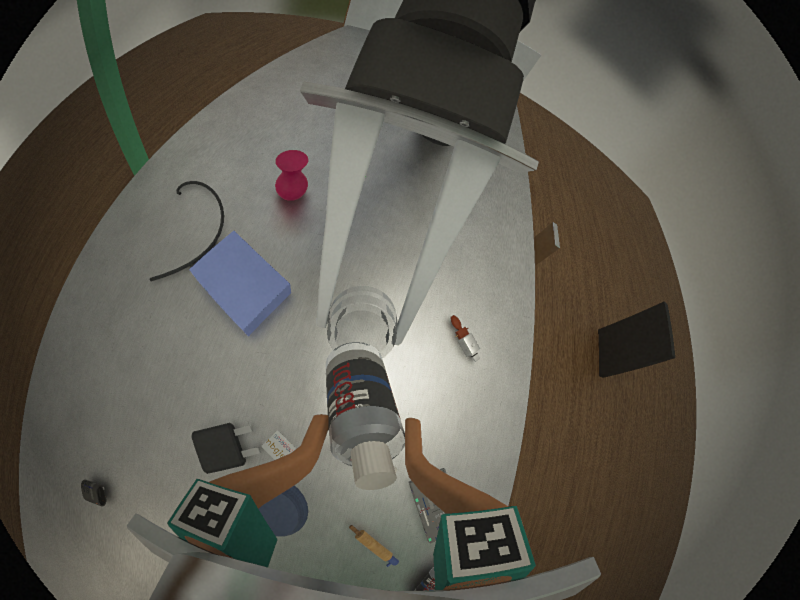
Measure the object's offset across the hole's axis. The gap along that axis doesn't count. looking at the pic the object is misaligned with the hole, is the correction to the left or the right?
to the right
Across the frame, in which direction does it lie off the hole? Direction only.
left
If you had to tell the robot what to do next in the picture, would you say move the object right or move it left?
I'd say move it right.
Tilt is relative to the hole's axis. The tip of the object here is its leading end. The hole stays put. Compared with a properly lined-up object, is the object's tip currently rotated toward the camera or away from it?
The tip is rotated 5.7° toward the camera.
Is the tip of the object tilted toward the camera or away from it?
toward
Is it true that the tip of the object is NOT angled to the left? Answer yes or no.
no
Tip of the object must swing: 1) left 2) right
2
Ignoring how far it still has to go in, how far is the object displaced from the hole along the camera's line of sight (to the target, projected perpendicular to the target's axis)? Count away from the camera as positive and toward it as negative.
+6 mm
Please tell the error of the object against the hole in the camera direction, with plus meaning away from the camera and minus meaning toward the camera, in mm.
+6 mm
